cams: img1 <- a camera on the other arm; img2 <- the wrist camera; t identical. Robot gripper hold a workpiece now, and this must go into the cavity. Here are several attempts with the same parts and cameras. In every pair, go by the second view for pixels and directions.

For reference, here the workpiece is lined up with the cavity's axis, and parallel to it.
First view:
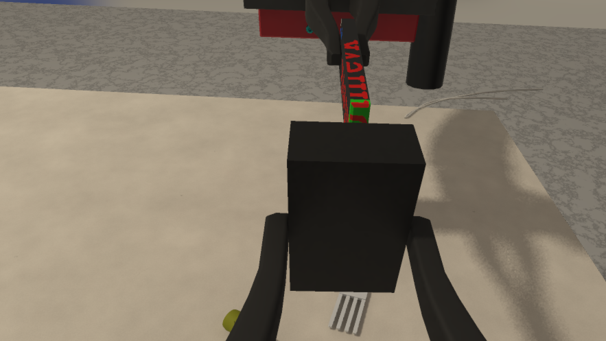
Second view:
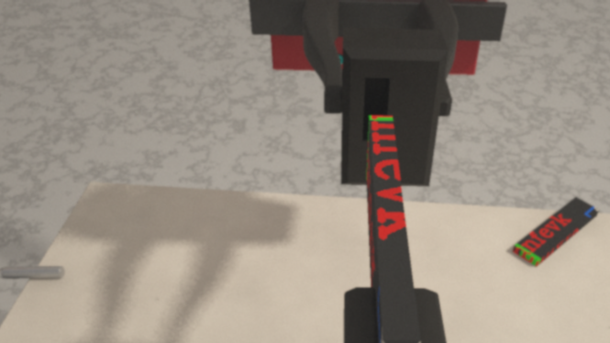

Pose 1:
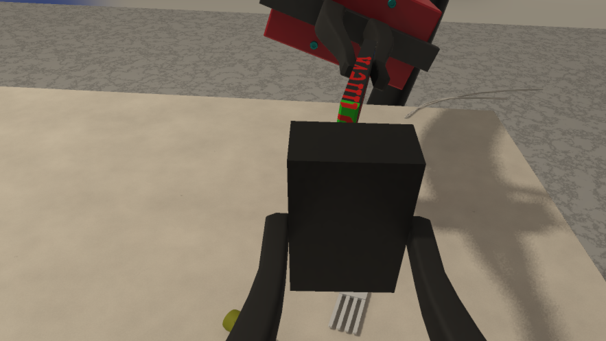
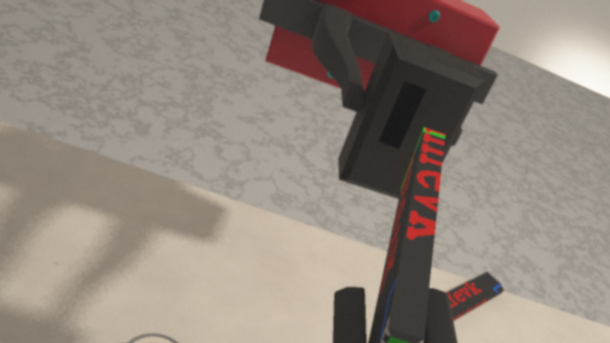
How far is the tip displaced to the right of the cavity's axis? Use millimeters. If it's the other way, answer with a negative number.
+2.0

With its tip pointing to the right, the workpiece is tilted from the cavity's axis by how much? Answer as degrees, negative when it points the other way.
+11.9

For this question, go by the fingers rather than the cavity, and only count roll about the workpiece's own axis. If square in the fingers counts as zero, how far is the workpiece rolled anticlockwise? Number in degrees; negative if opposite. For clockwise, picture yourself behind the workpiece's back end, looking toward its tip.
-13.6

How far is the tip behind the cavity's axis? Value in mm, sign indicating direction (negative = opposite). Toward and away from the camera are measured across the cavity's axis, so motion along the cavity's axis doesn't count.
+4.1
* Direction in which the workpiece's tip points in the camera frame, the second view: [0.17, -0.60, 0.78]
